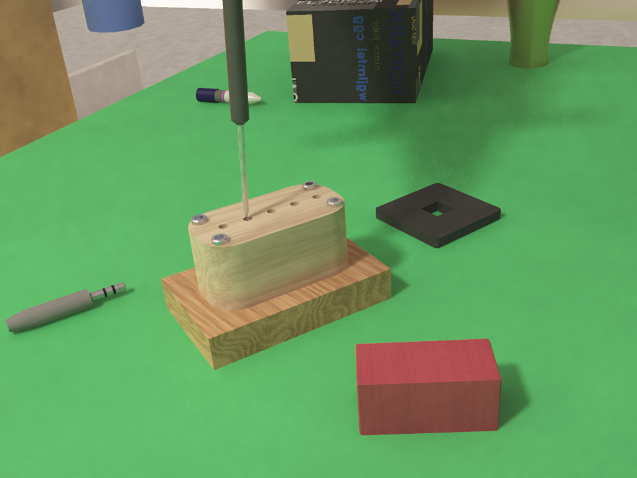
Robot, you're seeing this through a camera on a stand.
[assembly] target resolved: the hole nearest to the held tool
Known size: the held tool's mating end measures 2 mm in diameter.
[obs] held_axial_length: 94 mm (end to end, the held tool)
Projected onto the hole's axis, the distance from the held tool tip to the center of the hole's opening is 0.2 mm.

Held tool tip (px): [246, 218]
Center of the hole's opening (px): [247, 218]
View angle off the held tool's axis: 63.1°
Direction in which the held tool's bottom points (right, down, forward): [0.01, 0.88, 0.48]
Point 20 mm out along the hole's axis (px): [240, 165]
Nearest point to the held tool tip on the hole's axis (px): [247, 218]
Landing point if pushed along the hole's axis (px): [246, 218]
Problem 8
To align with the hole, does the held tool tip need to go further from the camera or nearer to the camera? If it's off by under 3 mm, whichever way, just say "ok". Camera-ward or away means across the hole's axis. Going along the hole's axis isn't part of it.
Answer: ok
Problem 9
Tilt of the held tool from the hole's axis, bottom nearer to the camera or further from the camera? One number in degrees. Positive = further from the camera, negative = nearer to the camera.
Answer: 0.5
